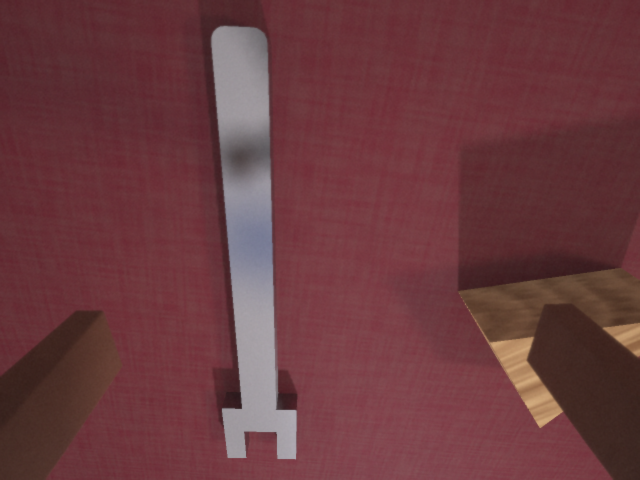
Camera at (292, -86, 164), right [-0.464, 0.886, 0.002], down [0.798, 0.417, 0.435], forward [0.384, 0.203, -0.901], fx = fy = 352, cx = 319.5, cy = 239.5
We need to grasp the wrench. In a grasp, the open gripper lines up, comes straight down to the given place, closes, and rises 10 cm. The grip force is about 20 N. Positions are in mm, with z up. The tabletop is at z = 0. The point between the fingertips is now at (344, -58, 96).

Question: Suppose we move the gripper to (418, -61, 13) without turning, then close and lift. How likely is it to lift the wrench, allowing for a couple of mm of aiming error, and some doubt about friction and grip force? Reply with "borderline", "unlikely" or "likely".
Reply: borderline

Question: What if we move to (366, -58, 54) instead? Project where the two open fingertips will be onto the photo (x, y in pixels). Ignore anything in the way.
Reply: (159, 303) and (433, 299)

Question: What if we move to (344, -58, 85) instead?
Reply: (134, 312) and (512, 306)

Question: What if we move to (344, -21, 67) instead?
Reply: (267, 320) and (570, 315)

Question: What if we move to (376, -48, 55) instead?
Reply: (174, 334) and (439, 330)

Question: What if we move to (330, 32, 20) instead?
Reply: (393, 276) and (612, 273)

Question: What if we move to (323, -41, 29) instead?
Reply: (254, 204) and (512, 200)
